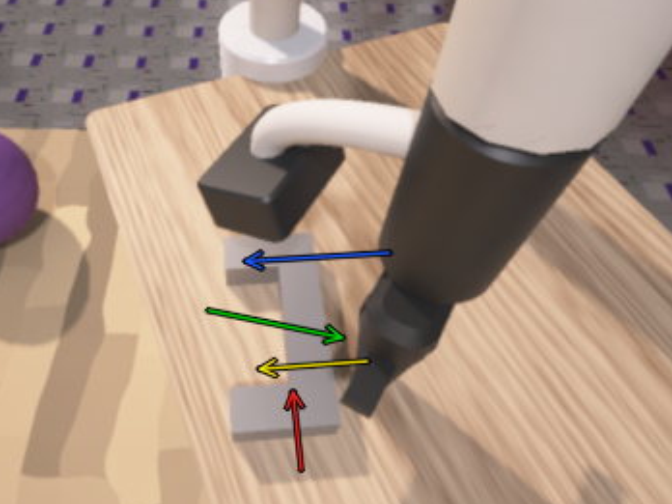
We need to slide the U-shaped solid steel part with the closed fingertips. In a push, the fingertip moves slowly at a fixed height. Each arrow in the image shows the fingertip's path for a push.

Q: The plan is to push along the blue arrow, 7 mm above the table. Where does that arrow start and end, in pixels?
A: From (389, 252) to (246, 261)

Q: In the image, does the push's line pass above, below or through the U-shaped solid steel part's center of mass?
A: Above it

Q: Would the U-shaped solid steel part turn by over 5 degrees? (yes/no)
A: yes
